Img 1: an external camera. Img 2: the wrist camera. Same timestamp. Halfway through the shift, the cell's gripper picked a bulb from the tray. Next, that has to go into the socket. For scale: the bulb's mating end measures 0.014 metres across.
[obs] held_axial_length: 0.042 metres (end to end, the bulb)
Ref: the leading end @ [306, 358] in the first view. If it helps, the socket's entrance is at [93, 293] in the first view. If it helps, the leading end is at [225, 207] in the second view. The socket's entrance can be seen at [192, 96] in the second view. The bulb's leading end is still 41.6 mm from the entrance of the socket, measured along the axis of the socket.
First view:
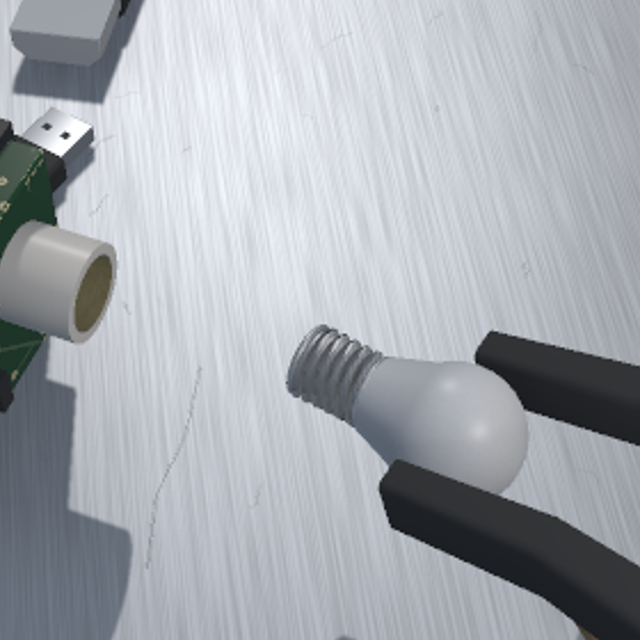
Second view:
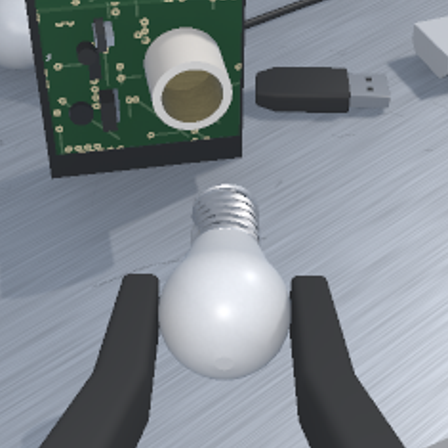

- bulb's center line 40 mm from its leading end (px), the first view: [510, 463]
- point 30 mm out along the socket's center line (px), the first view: [245, 341]
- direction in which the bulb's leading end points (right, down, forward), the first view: [-0.82, -0.40, 0.40]
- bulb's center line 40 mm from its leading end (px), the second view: [224, 356]
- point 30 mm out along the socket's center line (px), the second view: [215, 175]
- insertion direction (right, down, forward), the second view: [-0.20, -0.69, 0.70]
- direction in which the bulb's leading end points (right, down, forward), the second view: [0.00, -0.70, 0.72]
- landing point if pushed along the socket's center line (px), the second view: [192, 93]
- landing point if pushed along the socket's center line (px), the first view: [93, 290]
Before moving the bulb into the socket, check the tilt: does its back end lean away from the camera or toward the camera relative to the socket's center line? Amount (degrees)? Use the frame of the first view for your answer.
toward, 6 degrees
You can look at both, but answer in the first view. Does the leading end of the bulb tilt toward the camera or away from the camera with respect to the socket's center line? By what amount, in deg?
away, 6 degrees
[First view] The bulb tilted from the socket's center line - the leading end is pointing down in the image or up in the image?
up
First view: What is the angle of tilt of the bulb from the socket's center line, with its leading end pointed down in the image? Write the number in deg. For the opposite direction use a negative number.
-9
